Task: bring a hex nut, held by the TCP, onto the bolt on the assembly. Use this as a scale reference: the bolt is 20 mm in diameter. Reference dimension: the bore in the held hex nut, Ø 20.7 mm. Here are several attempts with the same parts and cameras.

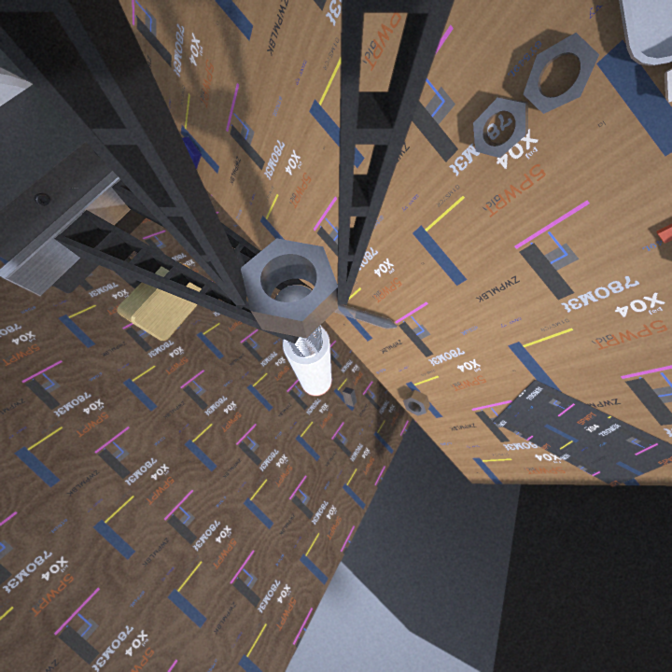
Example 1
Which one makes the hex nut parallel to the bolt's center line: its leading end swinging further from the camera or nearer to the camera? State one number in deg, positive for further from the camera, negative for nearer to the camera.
0
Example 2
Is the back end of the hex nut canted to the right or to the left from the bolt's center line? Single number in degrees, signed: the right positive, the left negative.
0
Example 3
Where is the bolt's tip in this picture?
[295, 303]
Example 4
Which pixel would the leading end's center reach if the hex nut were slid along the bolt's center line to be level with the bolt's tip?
[295, 302]

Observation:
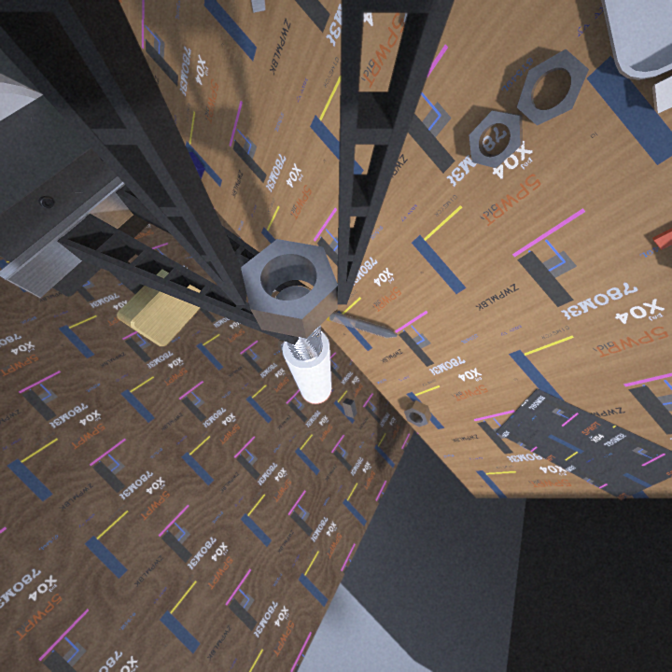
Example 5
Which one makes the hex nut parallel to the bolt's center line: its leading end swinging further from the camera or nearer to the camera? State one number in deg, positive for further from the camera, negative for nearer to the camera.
0
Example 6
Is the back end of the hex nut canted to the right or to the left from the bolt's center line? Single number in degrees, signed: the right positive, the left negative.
0
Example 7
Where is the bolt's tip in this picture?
[295, 303]
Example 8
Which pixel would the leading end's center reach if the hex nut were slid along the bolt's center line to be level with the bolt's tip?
[295, 303]

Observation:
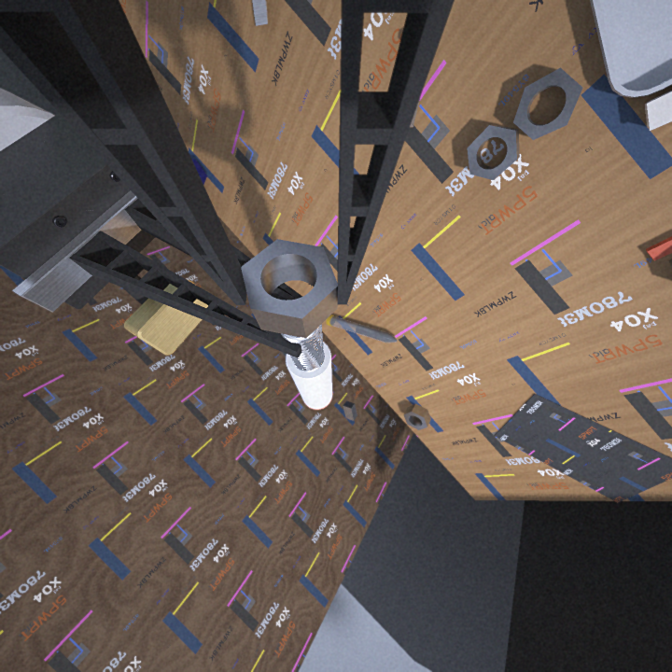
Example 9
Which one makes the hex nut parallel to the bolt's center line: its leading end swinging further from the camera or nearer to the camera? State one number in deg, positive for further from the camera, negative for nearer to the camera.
0
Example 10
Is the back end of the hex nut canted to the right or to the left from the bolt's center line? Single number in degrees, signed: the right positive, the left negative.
1
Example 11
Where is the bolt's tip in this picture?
[299, 319]
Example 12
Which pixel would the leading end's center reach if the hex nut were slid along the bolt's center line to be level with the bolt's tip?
[297, 311]

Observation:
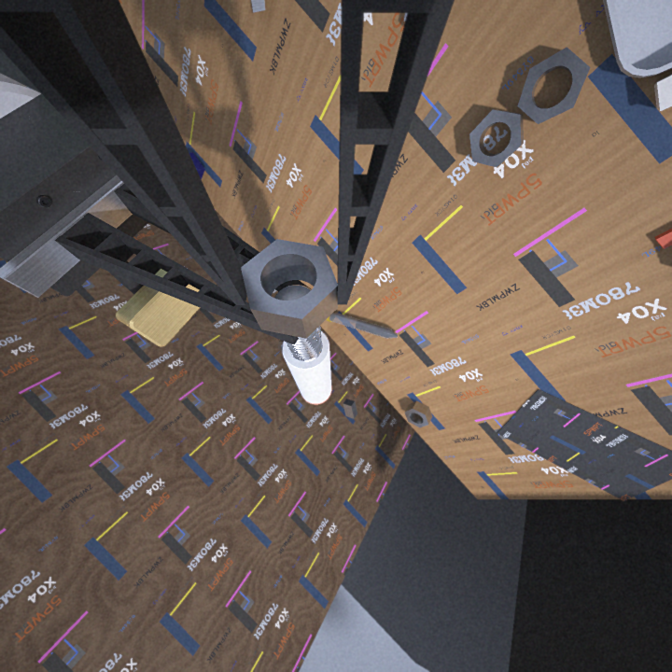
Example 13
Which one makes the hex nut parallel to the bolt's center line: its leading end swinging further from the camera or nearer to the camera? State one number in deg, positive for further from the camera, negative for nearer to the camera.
0
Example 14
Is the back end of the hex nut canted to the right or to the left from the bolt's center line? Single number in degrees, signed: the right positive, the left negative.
0
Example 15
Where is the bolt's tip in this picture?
[294, 302]
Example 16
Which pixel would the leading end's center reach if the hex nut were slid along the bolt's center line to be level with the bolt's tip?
[295, 302]

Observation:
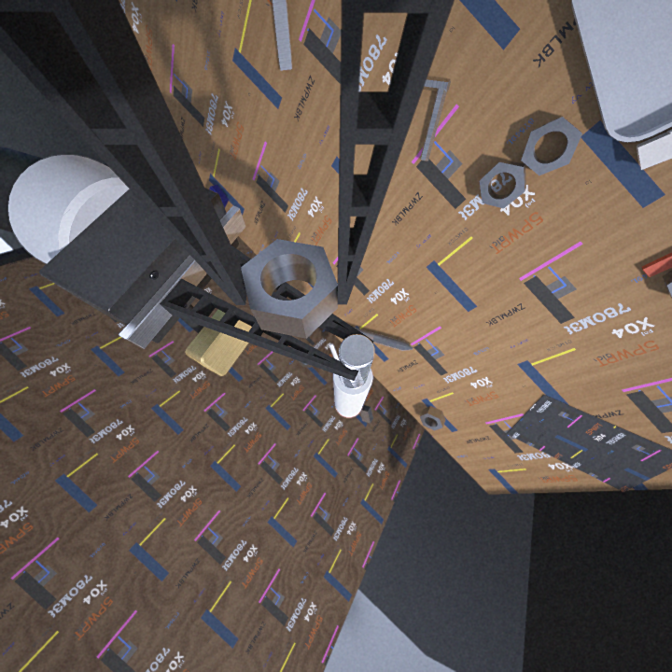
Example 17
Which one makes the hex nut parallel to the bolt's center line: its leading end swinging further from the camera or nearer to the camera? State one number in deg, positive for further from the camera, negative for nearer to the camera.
0
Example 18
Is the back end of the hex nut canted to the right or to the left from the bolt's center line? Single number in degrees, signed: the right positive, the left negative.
1
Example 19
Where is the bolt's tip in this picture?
[357, 350]
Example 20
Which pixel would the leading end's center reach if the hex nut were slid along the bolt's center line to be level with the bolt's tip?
[305, 338]

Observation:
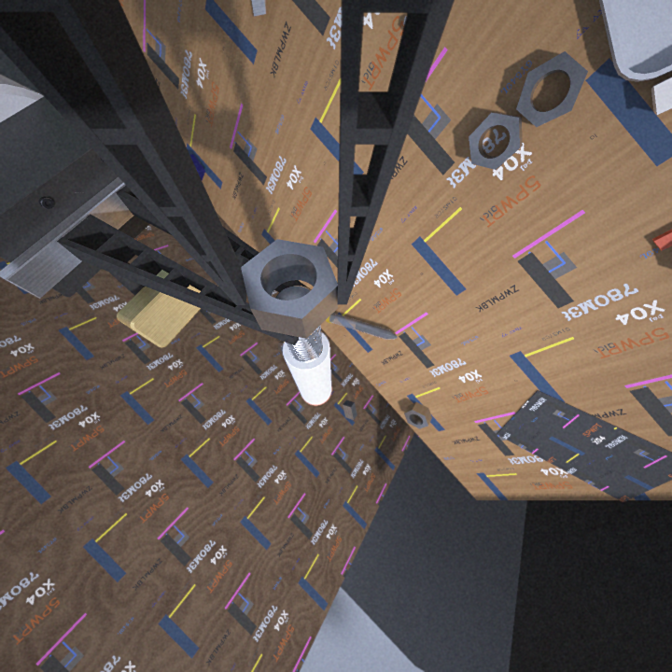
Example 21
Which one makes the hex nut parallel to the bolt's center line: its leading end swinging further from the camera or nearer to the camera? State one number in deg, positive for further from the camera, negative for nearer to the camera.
0
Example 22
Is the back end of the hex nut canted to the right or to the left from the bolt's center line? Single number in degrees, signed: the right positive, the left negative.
0
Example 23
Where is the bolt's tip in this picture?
[295, 303]
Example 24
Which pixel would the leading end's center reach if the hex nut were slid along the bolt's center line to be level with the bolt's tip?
[295, 303]

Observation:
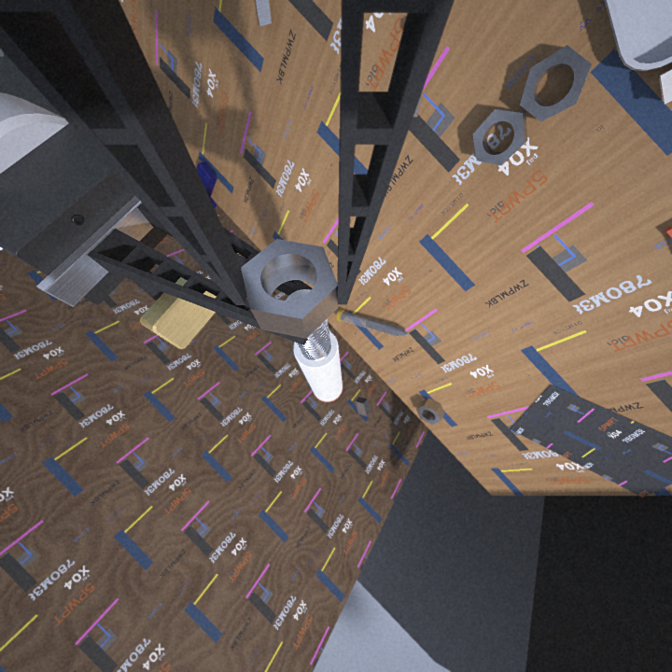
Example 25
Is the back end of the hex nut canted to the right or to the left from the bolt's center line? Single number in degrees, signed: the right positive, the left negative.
3
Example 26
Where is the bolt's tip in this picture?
[303, 306]
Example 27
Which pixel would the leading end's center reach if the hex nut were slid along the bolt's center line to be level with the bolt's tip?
[298, 312]

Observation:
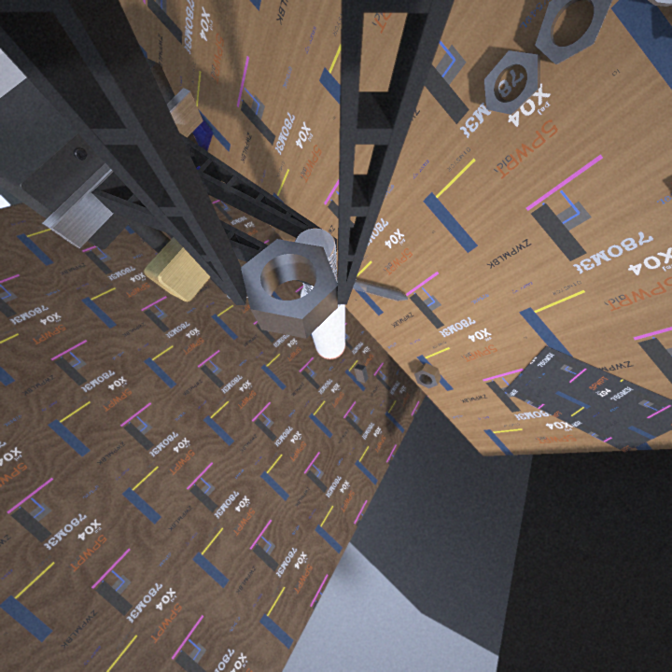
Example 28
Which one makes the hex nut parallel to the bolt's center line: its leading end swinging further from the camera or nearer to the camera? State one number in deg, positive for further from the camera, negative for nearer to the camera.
4
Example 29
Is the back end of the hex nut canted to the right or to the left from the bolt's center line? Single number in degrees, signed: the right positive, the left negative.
3
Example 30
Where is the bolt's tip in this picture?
[314, 244]
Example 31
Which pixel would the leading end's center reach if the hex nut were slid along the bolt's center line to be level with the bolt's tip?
[295, 302]
